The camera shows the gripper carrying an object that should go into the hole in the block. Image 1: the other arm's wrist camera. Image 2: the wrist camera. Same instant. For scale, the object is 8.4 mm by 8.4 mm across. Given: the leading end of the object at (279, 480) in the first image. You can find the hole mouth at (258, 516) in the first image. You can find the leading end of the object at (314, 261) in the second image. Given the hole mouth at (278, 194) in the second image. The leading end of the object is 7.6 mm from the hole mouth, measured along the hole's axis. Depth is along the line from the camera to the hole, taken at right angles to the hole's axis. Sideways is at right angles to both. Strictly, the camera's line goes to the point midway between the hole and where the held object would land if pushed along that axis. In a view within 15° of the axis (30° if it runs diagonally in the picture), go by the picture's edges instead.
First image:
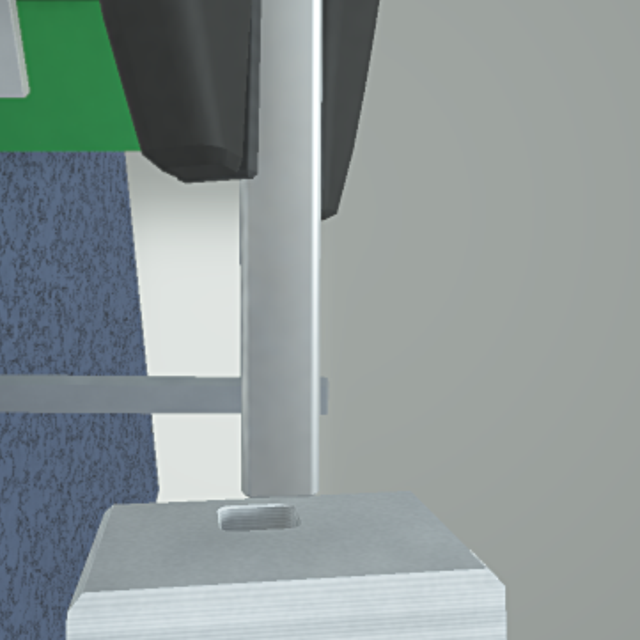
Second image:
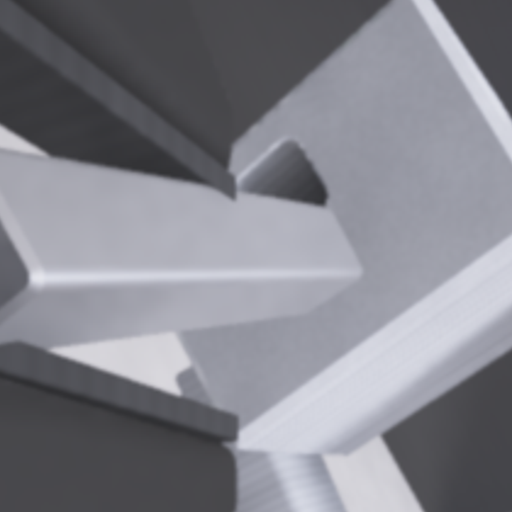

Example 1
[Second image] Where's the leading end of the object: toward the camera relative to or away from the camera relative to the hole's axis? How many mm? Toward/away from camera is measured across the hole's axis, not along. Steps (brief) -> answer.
The second image: leading end at (314, 261), hole at (278, 194)
The first image: leading end at (279, 480), hole at (258, 516)
Let g be the gap along the axis, d the offset away from the second image's camera, and s the offset downward in the second image
s ≈ 4.3 mm
In the second image it looks -6.8 mm out along the axis: 0.47 g + 0.88 d - 0.03 s = -6.8
In the first image it looks 3.7 mm out along the axis: 0.96 g + 0.25 d - 0.16 s = 3.7
Solving: g = 7.6 mm, d = -11.6 mm
=> toward, 11.6 mm
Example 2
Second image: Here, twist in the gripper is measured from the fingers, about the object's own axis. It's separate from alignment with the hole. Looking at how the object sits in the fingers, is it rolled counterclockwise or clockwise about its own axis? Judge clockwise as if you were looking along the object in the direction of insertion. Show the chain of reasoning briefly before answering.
Across its leading end, its midline runs from (297, 230) to (331, 292)
Square in the fingers, that would run from (311, 225) to (317, 297)
So it's rolled about 24° counterclockwise
=> counterclockwise
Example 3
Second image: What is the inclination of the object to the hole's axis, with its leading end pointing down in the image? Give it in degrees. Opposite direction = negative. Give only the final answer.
-6
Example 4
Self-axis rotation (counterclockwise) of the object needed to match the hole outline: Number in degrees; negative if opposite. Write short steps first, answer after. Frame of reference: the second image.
Across its leading end, its midline runs from (297, 230) to (331, 292)
Matched to the hole, that would run from (295, 232) to (333, 291)
So it's rolled about 5° clockwise
=> 5
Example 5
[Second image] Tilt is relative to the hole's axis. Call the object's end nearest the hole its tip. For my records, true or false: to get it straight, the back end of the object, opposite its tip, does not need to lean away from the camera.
False
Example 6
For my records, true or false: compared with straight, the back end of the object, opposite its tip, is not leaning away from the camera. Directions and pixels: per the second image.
True
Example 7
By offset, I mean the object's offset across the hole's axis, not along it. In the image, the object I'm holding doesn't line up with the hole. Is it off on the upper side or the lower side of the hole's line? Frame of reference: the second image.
lower
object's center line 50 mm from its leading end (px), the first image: (278, 26)
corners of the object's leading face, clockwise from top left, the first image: (246, 466), (310, 465), (315, 496), (246, 498)
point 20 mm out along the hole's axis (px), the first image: (257, 357)
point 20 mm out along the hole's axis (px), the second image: (196, 144)
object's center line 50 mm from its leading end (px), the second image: (97, 258)
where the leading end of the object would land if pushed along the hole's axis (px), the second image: (339, 274)
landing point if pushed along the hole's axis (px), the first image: (280, 550)
